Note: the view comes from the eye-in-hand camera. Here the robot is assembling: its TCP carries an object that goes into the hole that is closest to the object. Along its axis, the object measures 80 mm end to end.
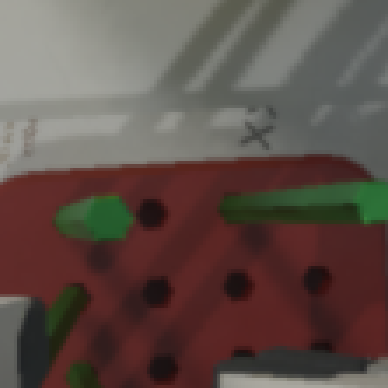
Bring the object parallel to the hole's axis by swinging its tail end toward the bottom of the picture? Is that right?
No
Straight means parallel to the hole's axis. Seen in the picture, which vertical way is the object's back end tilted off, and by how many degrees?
Down, 7°
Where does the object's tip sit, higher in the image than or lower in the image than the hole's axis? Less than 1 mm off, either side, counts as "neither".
neither
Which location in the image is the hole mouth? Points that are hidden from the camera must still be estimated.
[75, 299]
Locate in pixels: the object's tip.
[73, 298]
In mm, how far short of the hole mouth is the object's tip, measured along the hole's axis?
Unclear from nearly end-on: probably 3 to 22 mm. A side view would help.
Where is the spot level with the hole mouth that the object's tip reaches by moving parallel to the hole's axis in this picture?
[71, 296]
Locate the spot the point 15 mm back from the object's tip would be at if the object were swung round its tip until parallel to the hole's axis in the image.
[79, 305]
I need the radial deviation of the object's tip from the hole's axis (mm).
0.8
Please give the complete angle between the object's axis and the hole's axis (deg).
13
